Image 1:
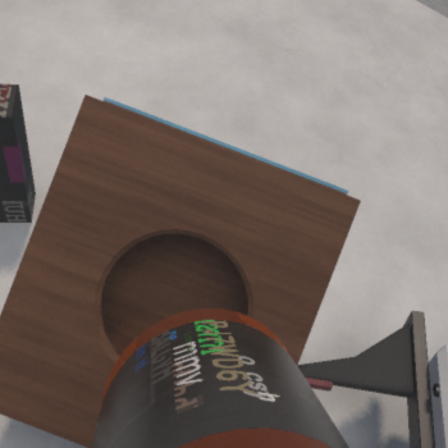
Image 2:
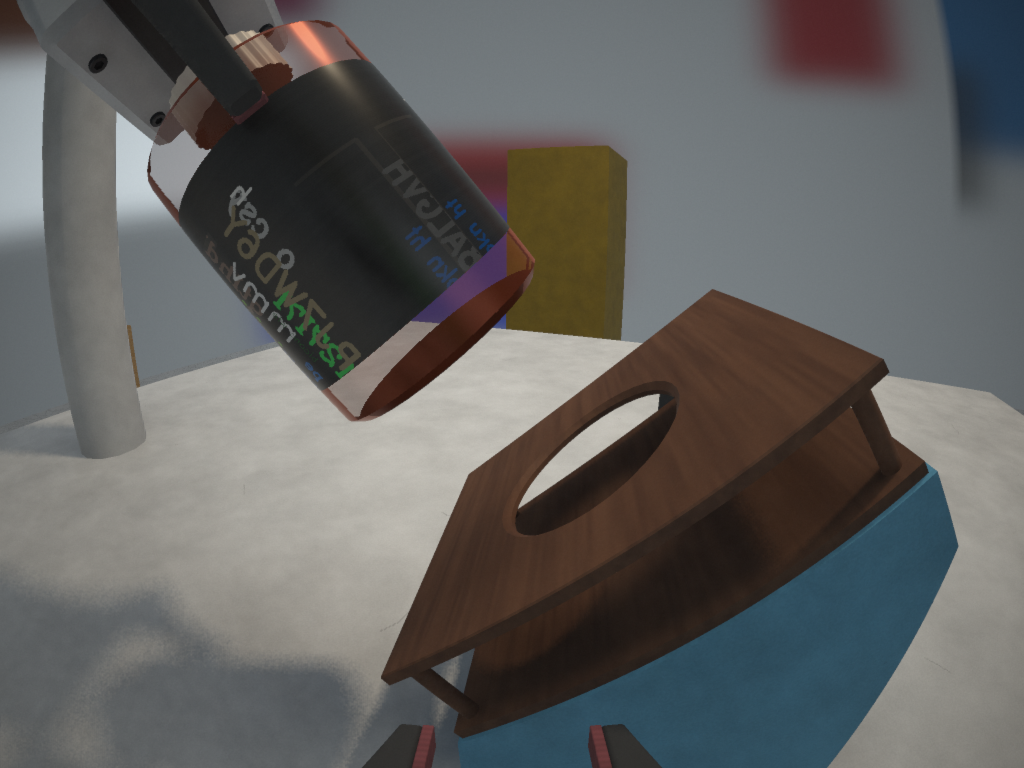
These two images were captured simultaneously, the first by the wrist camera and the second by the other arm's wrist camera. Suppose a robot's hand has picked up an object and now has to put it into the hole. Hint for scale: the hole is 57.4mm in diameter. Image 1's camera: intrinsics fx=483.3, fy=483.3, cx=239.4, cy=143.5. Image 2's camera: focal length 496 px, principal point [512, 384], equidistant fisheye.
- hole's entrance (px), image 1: [173, 309]
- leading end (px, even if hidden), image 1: [203, 404]
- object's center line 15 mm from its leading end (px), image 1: [209, 436]
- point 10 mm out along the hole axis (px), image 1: [170, 318]
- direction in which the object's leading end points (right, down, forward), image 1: [-0.18, -0.01, 0.98]
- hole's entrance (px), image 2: [586, 453]
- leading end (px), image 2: [442, 341]
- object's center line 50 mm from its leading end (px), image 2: [302, 176]
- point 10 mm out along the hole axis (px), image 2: [564, 427]
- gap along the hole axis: 48.7 mm
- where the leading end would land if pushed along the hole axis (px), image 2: [574, 492]
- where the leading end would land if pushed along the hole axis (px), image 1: [212, 335]

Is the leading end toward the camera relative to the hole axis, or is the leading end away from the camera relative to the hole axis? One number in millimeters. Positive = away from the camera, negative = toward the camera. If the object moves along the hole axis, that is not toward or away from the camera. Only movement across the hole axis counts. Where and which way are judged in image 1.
6.1

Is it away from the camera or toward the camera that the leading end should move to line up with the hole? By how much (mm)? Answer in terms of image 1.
toward, 6.1 mm

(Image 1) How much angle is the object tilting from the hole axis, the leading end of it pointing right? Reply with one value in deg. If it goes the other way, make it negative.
-10.0

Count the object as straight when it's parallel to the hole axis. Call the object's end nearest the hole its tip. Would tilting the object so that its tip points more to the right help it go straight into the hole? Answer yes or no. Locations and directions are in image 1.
yes

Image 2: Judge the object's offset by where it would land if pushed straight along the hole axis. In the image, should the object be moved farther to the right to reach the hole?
Yes

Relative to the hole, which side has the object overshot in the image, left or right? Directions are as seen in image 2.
Left
